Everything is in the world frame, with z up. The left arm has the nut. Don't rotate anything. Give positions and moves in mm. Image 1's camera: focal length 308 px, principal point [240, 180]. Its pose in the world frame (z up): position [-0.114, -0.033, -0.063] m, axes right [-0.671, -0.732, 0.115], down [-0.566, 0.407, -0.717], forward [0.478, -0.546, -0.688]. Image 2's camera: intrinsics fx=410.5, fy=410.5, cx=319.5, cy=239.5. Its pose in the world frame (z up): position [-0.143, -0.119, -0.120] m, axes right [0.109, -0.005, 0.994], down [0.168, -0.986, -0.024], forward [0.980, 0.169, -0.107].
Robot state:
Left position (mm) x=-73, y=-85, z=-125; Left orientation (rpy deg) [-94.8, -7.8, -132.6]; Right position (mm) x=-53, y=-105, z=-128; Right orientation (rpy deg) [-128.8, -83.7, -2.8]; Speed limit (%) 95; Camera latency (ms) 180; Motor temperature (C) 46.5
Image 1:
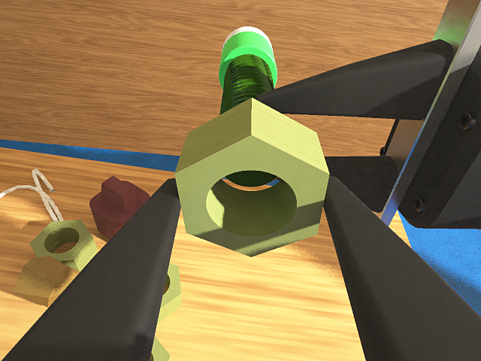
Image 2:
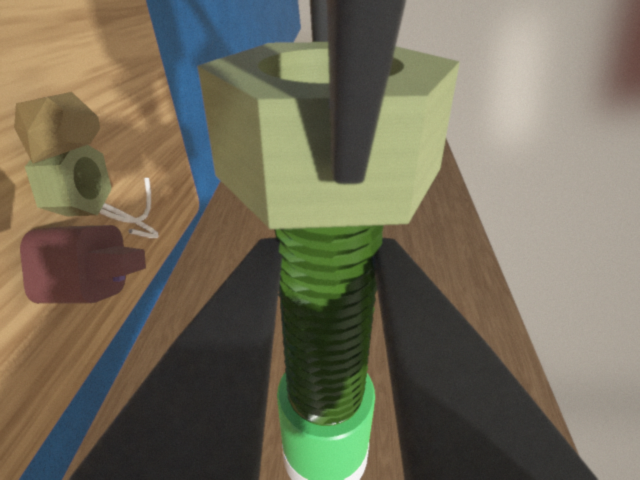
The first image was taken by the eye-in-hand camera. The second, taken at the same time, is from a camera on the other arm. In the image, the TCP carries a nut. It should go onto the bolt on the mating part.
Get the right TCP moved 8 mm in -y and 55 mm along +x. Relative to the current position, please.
x=55, y=-8, z=0
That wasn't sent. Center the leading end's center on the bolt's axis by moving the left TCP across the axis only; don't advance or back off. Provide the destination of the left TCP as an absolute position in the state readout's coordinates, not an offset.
x=-73, y=-85, z=-125
